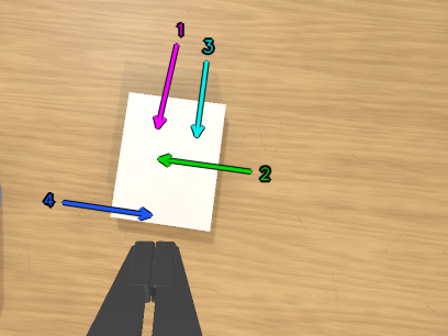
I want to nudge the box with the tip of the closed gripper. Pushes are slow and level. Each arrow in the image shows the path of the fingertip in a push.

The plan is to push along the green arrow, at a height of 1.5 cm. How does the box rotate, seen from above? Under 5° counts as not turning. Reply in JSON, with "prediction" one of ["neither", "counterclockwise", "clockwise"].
{"prediction": "neither"}

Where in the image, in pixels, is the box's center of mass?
(169, 161)

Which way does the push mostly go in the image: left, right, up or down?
left
